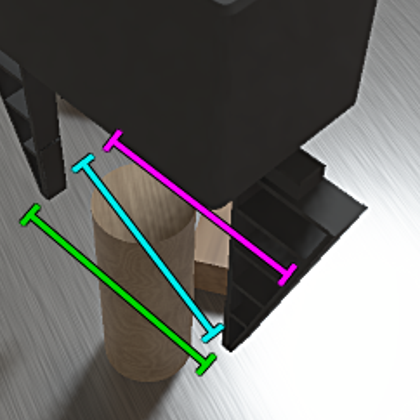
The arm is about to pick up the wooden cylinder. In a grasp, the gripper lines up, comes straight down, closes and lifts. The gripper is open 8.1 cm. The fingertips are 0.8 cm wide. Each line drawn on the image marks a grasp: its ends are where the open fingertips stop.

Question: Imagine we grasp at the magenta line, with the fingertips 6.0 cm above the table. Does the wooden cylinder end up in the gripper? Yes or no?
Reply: No
